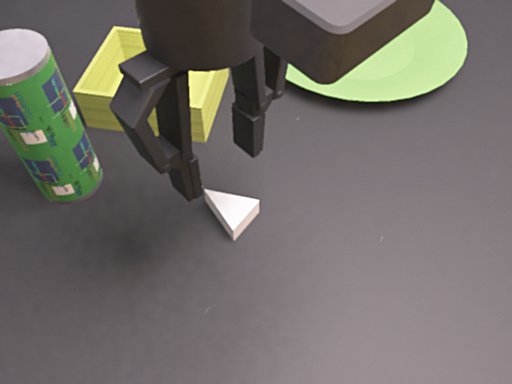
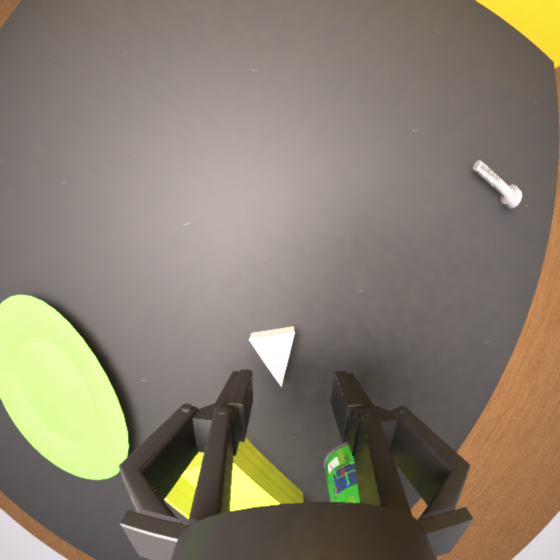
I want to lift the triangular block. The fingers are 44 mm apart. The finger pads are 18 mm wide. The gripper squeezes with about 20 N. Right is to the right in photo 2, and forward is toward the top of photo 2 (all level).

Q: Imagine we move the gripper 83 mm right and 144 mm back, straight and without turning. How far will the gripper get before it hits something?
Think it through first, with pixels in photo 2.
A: Path of the gripper's tip: (292, 388) to (386, 522)
Height above the table: 79 mm to 79 mm
After 118 mm, a finger hits the can at (406, 536).
Answer: About 118 mm

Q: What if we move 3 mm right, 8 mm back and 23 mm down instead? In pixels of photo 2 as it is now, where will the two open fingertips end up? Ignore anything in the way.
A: (261, 381) and (330, 382)

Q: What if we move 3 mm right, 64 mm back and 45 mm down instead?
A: (265, 429) and (321, 430)
